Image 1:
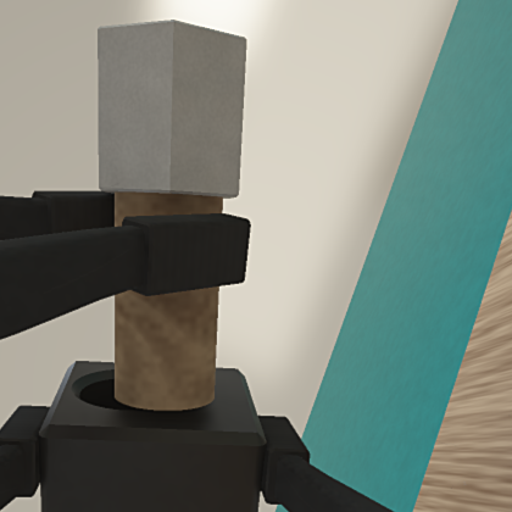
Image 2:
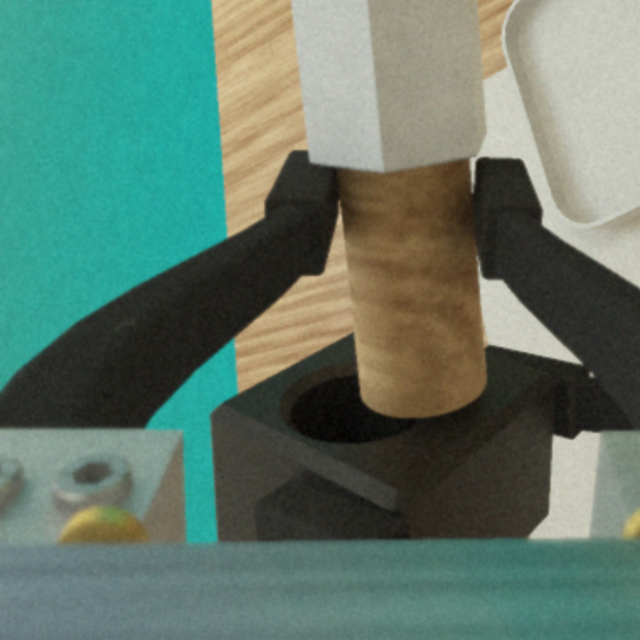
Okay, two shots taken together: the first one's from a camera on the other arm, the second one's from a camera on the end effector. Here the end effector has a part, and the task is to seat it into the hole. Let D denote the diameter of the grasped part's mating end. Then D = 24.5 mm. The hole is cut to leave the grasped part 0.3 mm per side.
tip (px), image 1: (164, 395)
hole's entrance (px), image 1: (129, 388)
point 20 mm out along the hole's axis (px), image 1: (131, 312)
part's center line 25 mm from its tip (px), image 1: (167, 293)
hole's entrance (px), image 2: (357, 399)
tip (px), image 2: (424, 384)
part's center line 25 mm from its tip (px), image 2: (413, 263)
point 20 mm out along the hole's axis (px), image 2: (356, 303)
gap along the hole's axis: 2.1 mm
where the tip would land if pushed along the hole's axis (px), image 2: (424, 393)
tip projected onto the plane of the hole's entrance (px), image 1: (164, 403)
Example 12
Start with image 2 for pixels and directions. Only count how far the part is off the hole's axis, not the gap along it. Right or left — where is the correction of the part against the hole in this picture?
Left
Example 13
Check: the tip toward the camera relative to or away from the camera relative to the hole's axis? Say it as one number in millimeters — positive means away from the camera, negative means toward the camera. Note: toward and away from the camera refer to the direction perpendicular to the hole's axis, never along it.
1.0
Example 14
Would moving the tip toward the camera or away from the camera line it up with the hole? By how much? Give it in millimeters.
toward, 1.0 mm
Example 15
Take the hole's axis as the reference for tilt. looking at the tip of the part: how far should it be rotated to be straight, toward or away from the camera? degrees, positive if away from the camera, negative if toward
+2.5°
